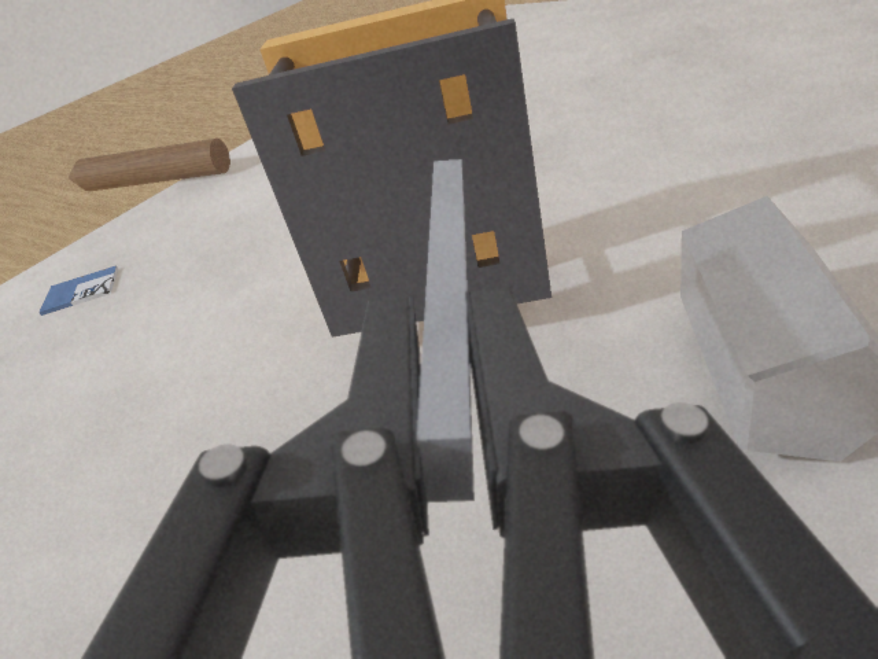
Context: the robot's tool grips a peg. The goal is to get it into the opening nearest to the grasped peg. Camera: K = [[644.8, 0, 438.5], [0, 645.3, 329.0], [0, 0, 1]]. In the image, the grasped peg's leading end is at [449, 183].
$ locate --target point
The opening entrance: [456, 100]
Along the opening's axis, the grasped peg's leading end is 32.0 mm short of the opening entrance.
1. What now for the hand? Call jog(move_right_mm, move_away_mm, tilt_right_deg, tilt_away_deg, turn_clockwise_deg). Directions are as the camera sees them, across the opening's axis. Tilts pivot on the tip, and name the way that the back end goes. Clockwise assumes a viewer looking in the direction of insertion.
jog(3.1, -7.5, 1, 2, -8)
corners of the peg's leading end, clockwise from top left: [433, 161], [461, 159], [464, 205], [437, 206]
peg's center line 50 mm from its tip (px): [448, 312]
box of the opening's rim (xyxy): [438, 74, 473, 124]
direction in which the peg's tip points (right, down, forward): [0.02, -0.58, 0.81]
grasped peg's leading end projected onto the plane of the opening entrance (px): [446, 130]
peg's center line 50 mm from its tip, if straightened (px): [456, 320]
